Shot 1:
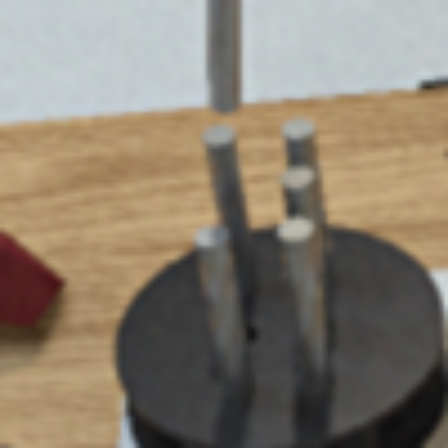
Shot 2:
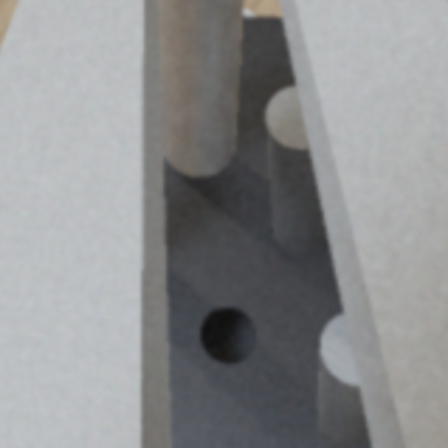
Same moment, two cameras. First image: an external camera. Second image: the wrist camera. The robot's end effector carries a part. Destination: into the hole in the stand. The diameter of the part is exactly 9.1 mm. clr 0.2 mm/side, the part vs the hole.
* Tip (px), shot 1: x=224, y=103
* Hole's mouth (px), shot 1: x=242, y=336
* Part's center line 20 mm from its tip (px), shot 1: x=224, y=41
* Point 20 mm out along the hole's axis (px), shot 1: x=232, y=283
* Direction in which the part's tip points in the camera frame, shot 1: [-0.08, 0.80, 0.60]
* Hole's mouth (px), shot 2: x=227, y=335
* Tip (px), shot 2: x=198, y=142
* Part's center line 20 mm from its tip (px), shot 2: x=198, y=66
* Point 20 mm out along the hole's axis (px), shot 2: x=222, y=308
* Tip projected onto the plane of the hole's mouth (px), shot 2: x=225, y=292
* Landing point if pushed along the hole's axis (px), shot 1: x=262, y=324
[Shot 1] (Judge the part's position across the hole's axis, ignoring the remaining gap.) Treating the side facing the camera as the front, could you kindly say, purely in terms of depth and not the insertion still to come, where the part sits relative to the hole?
Behind it
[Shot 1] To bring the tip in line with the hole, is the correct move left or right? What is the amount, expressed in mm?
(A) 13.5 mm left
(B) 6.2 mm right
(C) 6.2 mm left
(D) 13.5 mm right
C
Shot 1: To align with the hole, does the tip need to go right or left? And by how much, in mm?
Left, 6.2 mm
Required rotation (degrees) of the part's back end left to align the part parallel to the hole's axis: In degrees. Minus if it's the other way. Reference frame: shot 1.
7
